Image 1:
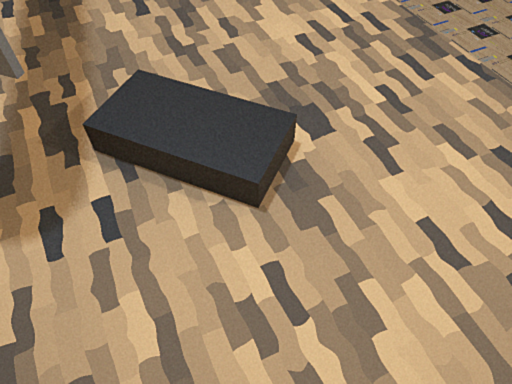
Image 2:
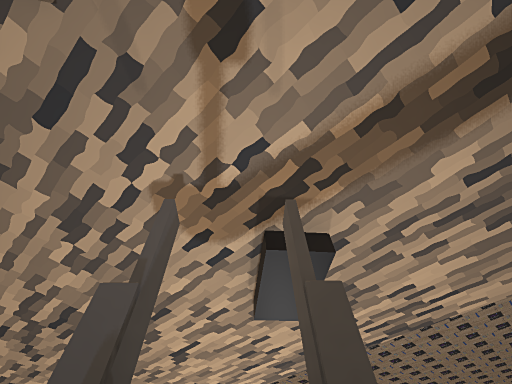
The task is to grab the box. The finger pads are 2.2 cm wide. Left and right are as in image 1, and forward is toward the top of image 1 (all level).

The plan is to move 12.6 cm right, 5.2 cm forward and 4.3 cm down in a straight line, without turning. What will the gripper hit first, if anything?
The box
